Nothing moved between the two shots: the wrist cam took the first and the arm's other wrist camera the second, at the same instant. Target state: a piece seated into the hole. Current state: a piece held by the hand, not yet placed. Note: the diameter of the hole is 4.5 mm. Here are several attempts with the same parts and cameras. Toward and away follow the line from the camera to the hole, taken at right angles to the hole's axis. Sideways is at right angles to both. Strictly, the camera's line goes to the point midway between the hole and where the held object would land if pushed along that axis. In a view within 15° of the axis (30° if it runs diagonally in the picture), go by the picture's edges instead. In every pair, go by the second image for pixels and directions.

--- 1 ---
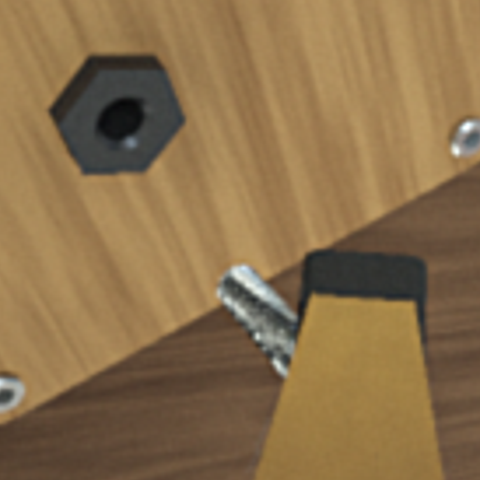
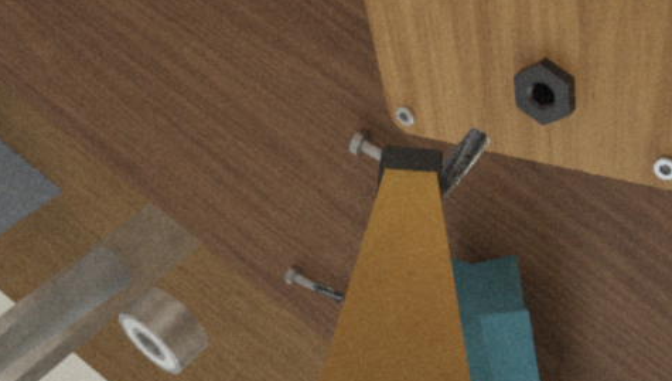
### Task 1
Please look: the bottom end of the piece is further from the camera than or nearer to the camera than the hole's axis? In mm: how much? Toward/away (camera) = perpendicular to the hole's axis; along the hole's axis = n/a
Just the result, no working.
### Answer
Nearer, 2.4 mm
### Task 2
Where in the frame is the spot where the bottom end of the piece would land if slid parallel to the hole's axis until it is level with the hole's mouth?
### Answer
[536, 77]

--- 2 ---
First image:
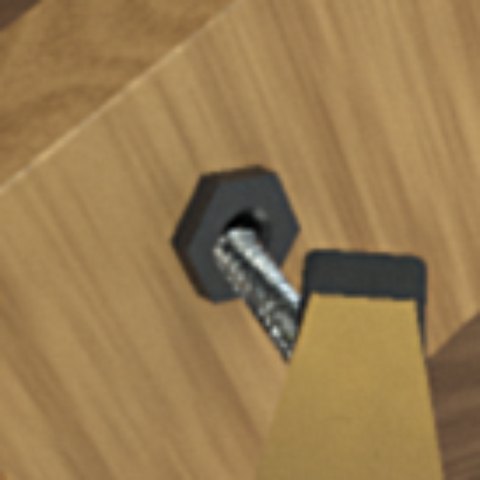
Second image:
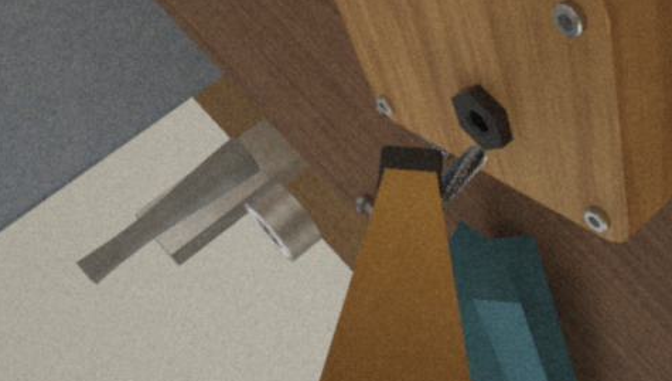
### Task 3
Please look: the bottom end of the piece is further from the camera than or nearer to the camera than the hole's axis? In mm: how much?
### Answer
Nearer, 0.1 mm
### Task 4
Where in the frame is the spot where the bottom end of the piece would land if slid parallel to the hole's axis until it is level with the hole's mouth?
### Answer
[491, 142]
